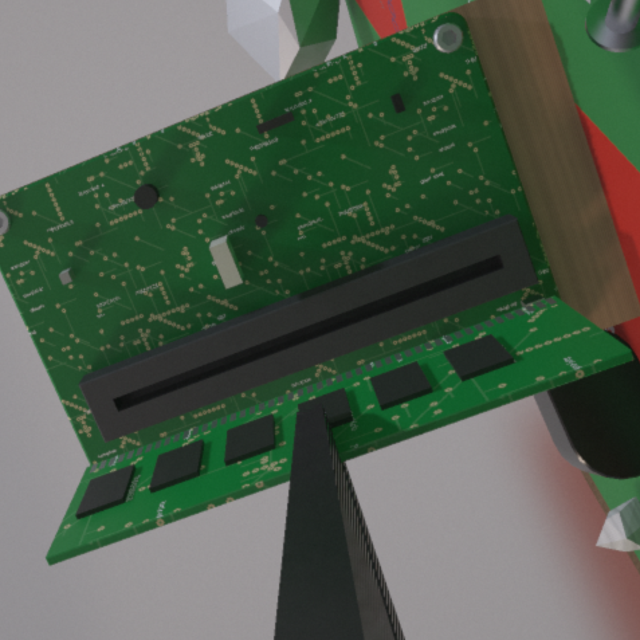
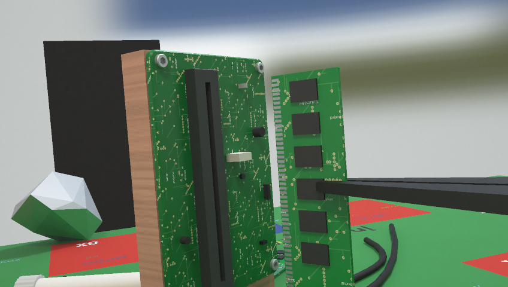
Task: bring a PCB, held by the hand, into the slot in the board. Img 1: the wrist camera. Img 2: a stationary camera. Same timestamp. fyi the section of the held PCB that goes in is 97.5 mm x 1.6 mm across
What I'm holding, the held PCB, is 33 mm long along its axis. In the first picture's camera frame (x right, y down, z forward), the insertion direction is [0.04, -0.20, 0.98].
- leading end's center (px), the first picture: [314, 387]
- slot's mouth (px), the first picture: [303, 335]
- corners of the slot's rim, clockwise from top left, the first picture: [114, 398], [496, 255], [501, 269], [120, 411]
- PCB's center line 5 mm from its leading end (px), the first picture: [315, 396]
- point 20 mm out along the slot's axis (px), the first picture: [307, 362]
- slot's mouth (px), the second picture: [215, 182]
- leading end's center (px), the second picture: [279, 185]
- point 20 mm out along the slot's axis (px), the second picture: [247, 183]
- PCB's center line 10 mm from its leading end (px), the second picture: [298, 185]
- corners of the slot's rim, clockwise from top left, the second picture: [205, 83], [210, 83], [225, 279], [220, 281]
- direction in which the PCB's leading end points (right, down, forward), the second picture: [-0.79, 0.03, 0.61]
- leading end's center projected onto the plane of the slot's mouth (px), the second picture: [216, 183]
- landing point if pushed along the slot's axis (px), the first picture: [304, 331]
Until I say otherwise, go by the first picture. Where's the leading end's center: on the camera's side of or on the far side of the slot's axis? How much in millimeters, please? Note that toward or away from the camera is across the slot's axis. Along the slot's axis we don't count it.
1 mm to the camera's side
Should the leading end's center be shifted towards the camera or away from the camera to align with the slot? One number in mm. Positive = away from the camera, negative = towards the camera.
1
